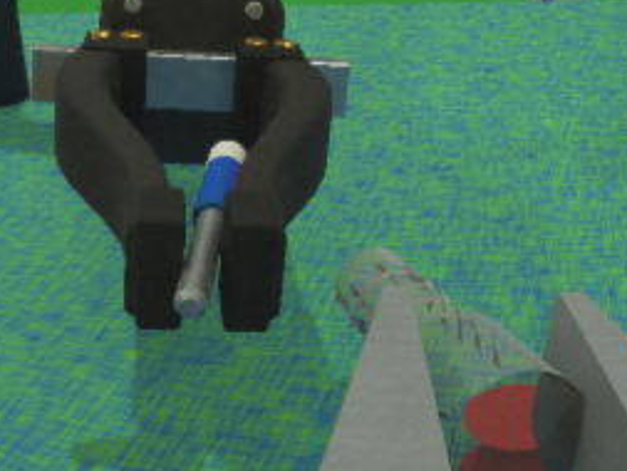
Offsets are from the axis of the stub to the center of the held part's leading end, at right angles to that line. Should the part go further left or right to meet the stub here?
left
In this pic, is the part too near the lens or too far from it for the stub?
Too near
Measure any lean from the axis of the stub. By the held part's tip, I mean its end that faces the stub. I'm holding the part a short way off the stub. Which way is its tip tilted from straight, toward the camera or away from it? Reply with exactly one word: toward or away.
away
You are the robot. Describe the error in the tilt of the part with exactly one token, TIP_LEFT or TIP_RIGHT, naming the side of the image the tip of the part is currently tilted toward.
TIP_LEFT
